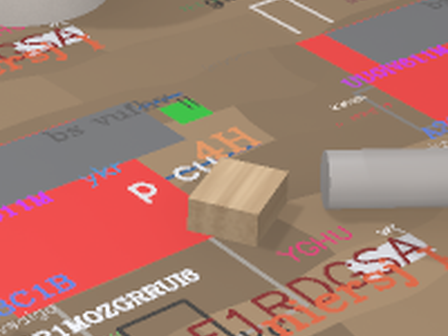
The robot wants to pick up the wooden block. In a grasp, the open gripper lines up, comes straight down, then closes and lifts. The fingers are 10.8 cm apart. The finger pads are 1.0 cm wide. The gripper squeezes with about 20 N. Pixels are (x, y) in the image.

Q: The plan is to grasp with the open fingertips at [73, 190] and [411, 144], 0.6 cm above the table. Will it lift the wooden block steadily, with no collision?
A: No
